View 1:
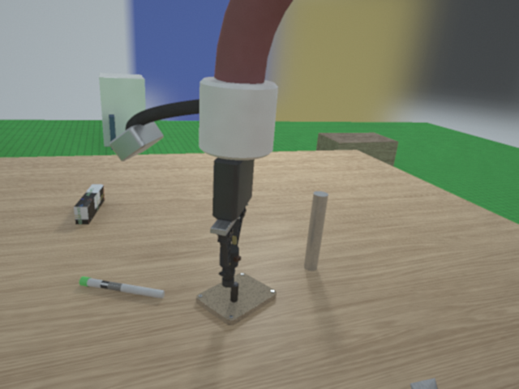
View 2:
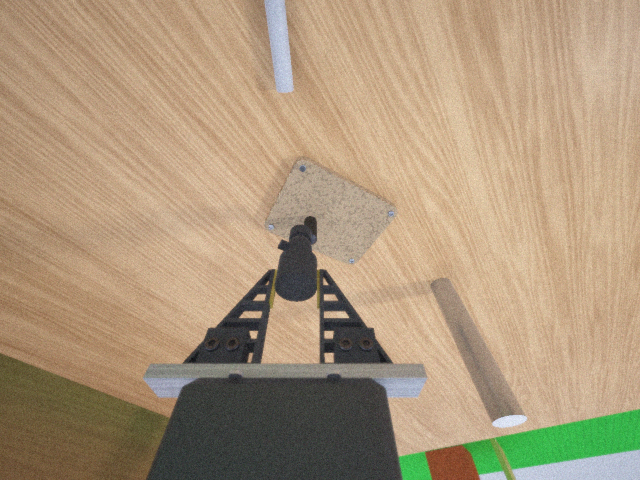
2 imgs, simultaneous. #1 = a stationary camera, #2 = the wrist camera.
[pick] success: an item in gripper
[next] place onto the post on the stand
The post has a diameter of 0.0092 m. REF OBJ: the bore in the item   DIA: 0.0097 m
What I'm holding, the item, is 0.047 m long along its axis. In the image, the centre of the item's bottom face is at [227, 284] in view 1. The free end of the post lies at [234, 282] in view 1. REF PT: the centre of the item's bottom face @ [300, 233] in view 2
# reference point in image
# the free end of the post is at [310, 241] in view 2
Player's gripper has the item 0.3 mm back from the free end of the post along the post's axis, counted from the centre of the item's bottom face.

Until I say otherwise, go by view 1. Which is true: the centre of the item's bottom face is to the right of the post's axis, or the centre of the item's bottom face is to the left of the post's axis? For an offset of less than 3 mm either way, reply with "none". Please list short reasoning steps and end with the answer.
Leading end at [227, 284], post at [234, 282]
Gap along the axis ≈ 0.3 mm
Pushed straight on, it lands at [227, 284]
Its miss has a component of 7.0 px to the left
Scale that way ≈ 0.88 px/mm
Offset = 7.0 / 0.88 = 8.0 mm
=> left
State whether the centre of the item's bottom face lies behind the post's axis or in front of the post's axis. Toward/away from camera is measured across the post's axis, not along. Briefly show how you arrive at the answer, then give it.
View 1: leading end at [227, 284], post at [234, 282]
View 2: leading end at [300, 233], post at [310, 241]
Let g be the gap along the axis, d the offset away from view 1's camera, and s the offset to the right in view 1
s ≈ -8.0 mm
In view 1 it looks -1.9 mm out along the axis: 0.83 g + 0.55 d + 0.01 s = -1.9
In view 2 it looks -6.0 mm across the axis (right is positive): 0.96 d + 0.29 s = -6.0
Solving: g = 0.3 mm, d = -3.8 mm
=> in front
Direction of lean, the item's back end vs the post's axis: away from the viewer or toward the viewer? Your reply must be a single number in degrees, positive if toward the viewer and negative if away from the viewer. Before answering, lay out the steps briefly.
Leading end at [227, 284]
20 mm back along its center line: [228, 269]
If it were straight, that would be at [228, 269]
The difference has a component of 0.2 px toward the viewer
At about 0.48 px/mm, that's 0.2 / 0.48 = 0.4 mm
Its back end leans asin(0.4 / 20) = 1° that way, so its leading end points away from the viewer
=> +1
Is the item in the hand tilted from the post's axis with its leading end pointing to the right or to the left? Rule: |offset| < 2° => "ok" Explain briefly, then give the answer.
Leading end at [227, 284]
20 mm back along its center line: [228, 269]
If it were straight, that would be at [228, 269]
The difference has a component of 0.1 px to the left
At about 0.9 px/mm, that's 0.1 / 0.9 = 0.1 mm
Its back end leans asin(0.1 / 20) = 0° that way
=> ok
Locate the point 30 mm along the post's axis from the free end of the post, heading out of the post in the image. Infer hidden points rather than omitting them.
[236, 260]
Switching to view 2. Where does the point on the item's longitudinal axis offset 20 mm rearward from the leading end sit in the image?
[299, 253]
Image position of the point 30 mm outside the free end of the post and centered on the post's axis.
[309, 273]
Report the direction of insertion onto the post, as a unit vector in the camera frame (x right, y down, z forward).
[-0.02, -0.61, 0.79]
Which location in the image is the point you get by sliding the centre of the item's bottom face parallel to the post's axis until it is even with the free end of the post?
[300, 232]
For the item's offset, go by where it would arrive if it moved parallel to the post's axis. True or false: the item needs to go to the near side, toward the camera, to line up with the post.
False
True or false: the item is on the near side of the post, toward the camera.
True
